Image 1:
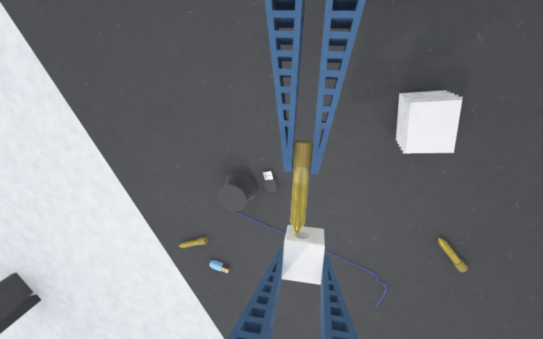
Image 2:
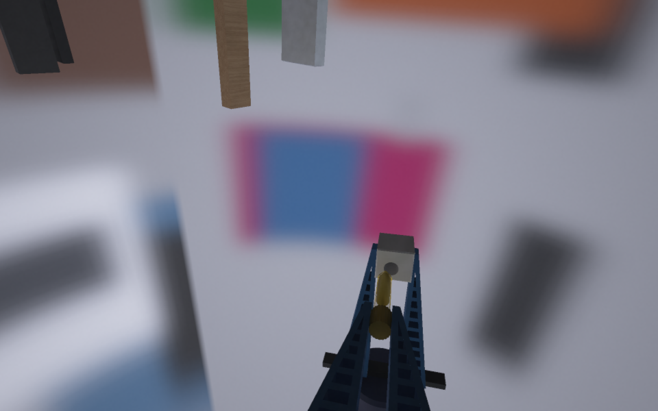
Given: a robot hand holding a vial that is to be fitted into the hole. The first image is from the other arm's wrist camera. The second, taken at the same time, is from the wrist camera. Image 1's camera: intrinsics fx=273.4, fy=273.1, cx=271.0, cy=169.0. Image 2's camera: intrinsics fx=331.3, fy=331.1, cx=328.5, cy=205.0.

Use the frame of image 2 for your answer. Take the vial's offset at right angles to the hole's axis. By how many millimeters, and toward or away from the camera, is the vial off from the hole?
2.0 mm away from the camera.
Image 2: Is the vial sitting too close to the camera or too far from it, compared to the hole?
Too far
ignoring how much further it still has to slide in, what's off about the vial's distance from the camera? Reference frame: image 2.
it's too far
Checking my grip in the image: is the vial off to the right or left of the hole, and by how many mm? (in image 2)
Left, 3.4 mm
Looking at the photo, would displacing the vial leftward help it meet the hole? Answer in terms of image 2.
No
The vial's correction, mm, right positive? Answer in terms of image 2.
3.4 mm
